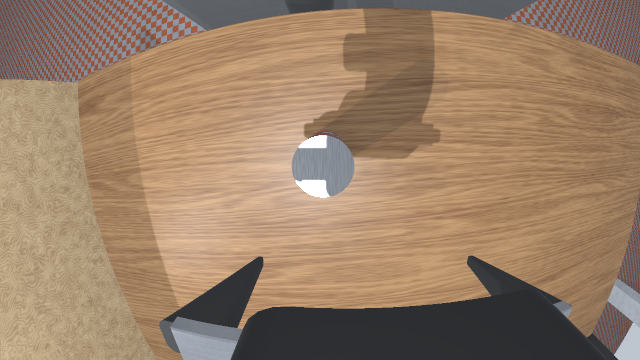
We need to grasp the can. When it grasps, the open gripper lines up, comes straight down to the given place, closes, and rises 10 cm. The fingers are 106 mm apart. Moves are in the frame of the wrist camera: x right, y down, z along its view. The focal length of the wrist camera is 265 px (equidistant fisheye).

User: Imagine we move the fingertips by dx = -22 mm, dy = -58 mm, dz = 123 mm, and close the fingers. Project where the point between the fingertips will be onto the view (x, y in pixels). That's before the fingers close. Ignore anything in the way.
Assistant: (323, 161)

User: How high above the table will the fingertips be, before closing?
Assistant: 109 mm

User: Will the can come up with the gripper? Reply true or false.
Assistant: true
